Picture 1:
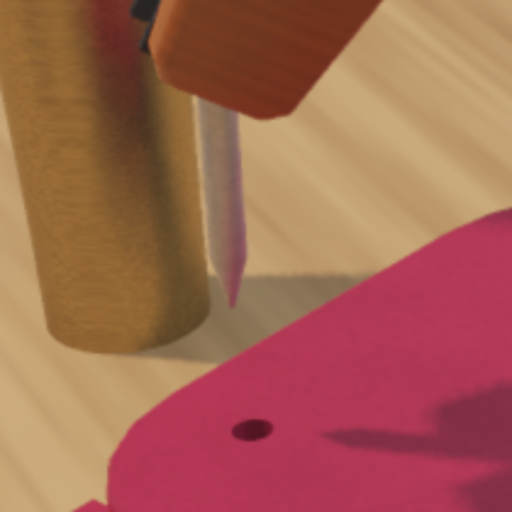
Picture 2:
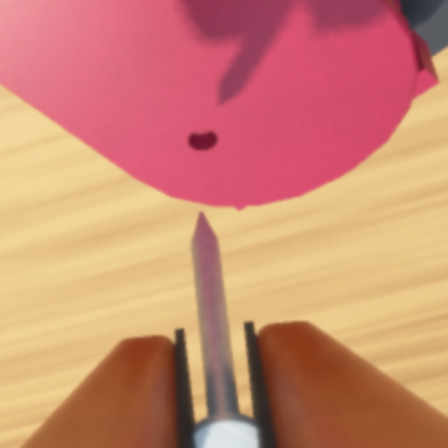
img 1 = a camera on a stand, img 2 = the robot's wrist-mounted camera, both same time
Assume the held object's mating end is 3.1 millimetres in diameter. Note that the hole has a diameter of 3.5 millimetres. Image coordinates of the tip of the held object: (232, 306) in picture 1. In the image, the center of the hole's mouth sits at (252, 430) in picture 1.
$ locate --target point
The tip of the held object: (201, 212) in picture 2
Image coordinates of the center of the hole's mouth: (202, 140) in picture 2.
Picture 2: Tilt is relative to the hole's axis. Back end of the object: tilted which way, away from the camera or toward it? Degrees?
Toward the camera, 2°
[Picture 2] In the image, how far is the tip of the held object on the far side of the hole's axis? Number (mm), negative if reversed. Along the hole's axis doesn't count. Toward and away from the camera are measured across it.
0
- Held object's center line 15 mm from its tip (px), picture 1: (220, 137)
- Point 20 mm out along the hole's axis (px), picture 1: (226, 213)
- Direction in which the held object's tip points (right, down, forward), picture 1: [0.03, 0.85, 0.52]
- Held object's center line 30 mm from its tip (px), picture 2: (226, 441)
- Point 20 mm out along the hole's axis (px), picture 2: (216, 271)
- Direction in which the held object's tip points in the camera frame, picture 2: [-0.03, -0.67, 0.74]
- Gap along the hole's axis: 11 mm
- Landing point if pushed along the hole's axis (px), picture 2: (194, 143)
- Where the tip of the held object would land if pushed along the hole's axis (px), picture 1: (246, 424)
